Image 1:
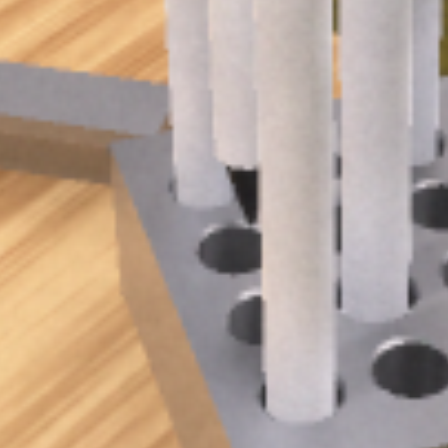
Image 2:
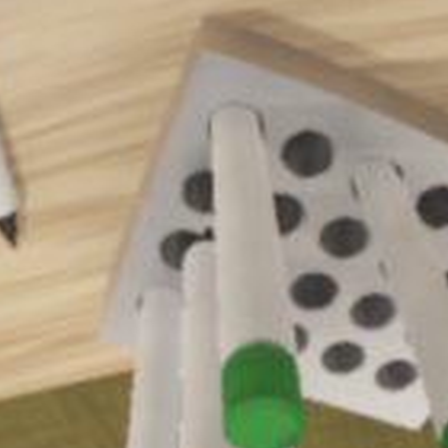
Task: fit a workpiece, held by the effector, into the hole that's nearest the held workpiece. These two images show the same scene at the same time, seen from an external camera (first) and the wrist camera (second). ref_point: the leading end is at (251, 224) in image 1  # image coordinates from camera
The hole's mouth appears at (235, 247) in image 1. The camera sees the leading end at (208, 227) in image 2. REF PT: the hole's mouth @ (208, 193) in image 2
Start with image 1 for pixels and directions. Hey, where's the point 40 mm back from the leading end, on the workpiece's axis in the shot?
(243, 10)
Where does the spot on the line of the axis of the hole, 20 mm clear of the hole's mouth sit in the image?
(231, 146)
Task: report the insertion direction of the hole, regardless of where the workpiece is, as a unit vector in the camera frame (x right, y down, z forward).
[0.04, 0.81, 0.58]
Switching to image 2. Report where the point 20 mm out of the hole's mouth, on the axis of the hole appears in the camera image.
(209, 237)
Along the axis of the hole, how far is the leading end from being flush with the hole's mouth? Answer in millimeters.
7.7 mm
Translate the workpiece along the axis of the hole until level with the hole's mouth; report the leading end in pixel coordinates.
(208, 210)
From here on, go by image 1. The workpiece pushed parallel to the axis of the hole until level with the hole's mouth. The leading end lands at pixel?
(252, 262)
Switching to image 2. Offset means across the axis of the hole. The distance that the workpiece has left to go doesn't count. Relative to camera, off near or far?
Far
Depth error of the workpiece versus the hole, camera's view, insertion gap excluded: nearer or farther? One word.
farther
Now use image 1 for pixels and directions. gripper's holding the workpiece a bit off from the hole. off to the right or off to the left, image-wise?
to the right
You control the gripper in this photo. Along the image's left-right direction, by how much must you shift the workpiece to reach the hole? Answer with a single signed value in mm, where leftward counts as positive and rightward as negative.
+2.6 mm
